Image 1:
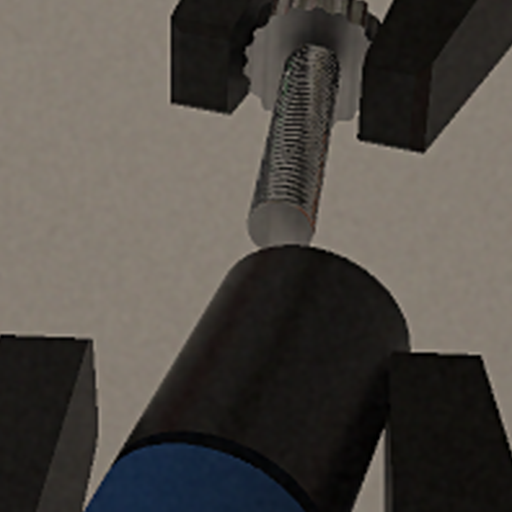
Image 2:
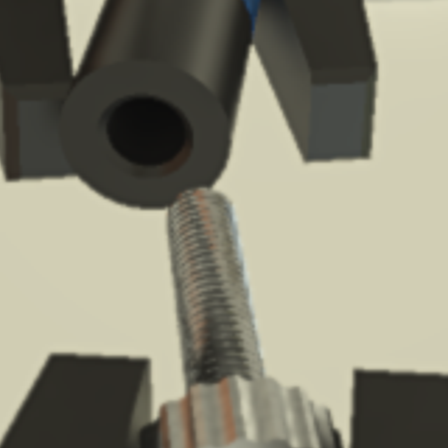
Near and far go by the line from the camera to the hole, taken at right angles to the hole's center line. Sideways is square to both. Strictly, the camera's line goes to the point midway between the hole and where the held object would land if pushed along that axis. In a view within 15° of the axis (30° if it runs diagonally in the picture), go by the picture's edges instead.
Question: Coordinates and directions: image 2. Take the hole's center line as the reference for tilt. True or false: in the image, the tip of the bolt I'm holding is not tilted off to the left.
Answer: False

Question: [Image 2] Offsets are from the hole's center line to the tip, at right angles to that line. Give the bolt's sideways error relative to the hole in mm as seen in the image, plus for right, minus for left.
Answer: +6.3 mm

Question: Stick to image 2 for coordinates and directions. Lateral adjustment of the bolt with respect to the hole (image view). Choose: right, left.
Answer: Left
